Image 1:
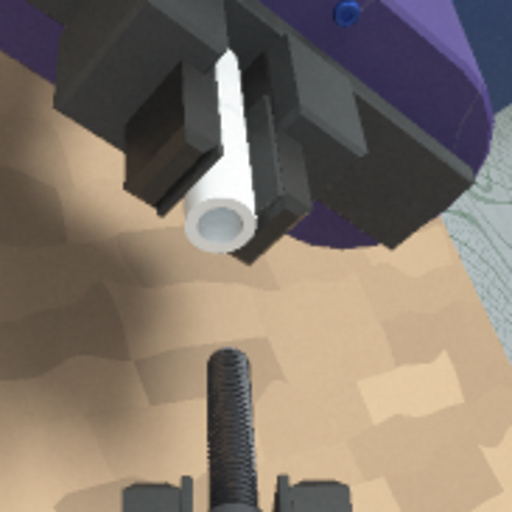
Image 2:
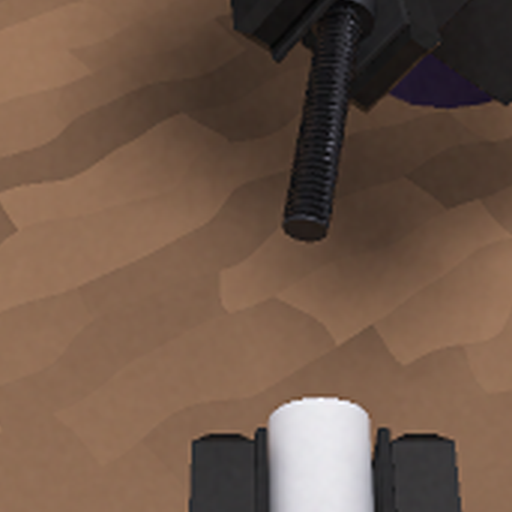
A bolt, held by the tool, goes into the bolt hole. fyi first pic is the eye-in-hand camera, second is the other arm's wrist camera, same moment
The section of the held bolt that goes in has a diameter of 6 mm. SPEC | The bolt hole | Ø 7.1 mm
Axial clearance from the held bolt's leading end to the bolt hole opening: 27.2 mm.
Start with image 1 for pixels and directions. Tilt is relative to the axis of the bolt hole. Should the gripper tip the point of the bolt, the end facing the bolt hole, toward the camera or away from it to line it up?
Toward the camera

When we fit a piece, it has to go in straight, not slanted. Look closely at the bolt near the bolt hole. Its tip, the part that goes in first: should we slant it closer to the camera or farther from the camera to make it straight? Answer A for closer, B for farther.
A
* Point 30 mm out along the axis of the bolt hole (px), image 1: (231, 369)
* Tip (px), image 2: (304, 230)
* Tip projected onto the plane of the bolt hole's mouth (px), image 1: (218, 235)

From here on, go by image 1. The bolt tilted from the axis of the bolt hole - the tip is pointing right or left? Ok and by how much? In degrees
Right, 1°
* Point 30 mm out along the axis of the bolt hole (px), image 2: (312, 204)

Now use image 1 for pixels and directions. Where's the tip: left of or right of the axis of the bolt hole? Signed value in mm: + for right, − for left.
0
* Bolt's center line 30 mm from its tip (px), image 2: (337, 37)
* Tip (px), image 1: (228, 364)
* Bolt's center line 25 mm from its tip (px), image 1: (232, 487)
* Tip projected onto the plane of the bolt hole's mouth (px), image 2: (309, 429)
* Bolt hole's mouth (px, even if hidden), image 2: (318, 422)
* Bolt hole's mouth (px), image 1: (220, 225)
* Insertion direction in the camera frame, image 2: [0.00, 0.85, -0.53]
